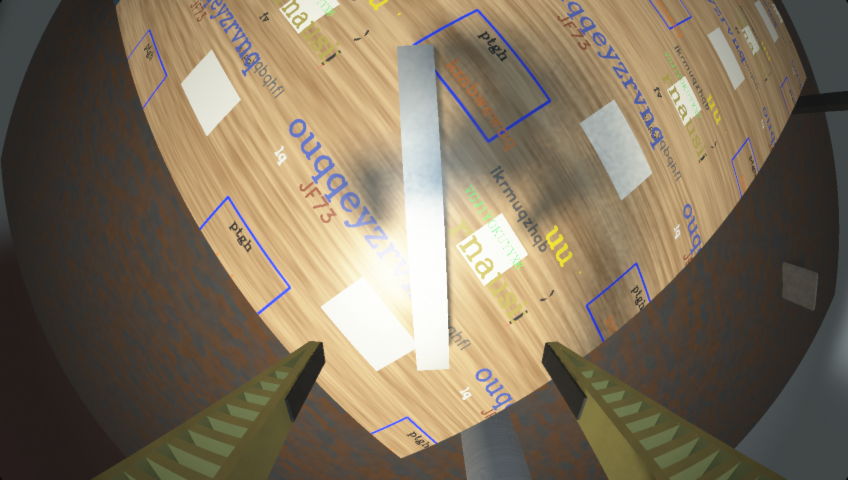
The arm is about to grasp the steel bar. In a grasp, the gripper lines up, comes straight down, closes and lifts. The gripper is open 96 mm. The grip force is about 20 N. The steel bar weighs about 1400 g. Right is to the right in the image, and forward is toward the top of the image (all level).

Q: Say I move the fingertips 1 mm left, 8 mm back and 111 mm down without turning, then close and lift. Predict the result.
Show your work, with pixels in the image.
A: Open fingertips: (366, 287) and (489, 288)
Their height above the table: 10 mm
Way in: clear.
The fingers overlap it by 19 mm from their tips.
Width at the pads: 25 mm
Once gripped, the pads press on it head-on.
Weight: about 1400 g
Center of mass: (424, 212), 58 mm horizontally from the middle of where it's gripped
That's more twist than the pads can resist.
Answer: It swings in the fingers, since they grip too far from its center of mass.

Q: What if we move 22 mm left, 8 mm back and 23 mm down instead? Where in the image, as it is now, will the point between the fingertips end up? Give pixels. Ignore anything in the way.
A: (390, 346)

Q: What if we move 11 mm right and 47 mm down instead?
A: (452, 312)

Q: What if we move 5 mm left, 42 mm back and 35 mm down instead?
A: (424, 384)

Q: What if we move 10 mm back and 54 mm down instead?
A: (432, 323)

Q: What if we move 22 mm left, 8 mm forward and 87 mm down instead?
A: (398, 277)

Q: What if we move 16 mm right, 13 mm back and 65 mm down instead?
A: (455, 320)

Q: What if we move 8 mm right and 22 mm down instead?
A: (450, 333)

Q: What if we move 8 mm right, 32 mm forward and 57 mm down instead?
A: (446, 253)
